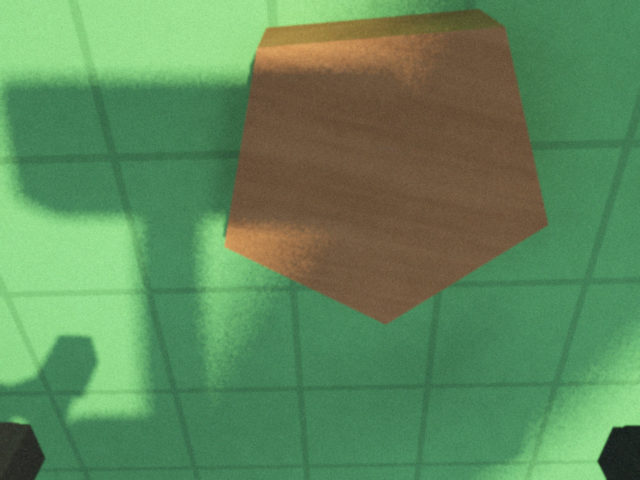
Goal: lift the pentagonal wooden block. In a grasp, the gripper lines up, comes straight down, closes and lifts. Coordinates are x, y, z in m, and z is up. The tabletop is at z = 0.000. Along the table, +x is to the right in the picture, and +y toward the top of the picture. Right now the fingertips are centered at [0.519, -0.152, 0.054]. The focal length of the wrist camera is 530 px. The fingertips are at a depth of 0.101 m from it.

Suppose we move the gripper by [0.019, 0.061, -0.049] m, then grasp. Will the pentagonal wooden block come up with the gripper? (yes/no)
yes

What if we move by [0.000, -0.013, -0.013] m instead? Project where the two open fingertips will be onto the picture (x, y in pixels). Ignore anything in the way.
[81, 427] and [561, 430]
